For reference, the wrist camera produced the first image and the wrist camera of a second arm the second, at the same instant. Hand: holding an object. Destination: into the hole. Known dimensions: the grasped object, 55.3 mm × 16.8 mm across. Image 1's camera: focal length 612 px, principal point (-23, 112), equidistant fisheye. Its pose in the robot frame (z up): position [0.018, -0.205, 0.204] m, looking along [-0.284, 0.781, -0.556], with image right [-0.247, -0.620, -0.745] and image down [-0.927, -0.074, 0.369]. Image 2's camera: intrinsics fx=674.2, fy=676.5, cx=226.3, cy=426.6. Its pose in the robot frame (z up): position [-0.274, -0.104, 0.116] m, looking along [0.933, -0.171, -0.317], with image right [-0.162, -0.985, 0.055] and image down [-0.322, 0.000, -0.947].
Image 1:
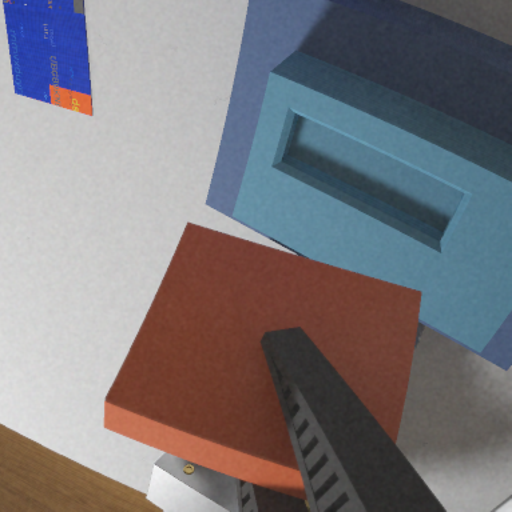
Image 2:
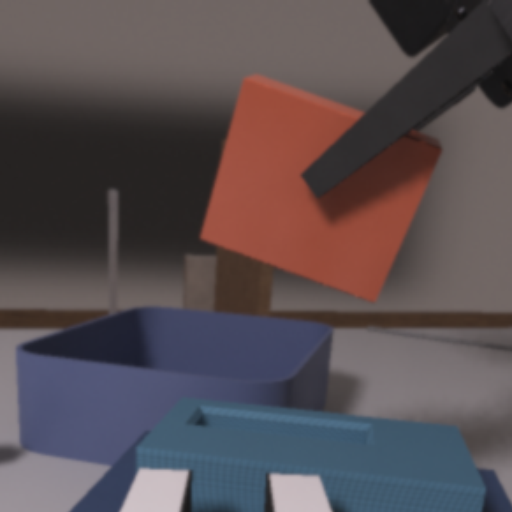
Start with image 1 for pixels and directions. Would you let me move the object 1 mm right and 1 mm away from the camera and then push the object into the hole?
Not yet. Swing the object's rear end 17° left and 10° towards the camera, pivoting on its leading end. Then make that move, and guide it straight in.
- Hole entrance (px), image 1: (367, 179)
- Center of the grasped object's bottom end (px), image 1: (297, 277)
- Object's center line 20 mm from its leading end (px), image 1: (274, 354)
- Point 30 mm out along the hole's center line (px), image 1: (333, 234)
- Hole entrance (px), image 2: (280, 424)
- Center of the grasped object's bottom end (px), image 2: (290, 263)
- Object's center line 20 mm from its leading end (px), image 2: (313, 199)
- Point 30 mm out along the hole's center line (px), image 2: (288, 333)
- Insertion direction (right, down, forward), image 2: [-0.05, 0.95, 0.32]
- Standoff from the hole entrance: 52 mm
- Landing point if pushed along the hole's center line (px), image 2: (277, 422)
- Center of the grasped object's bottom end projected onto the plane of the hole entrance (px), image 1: (365, 174)
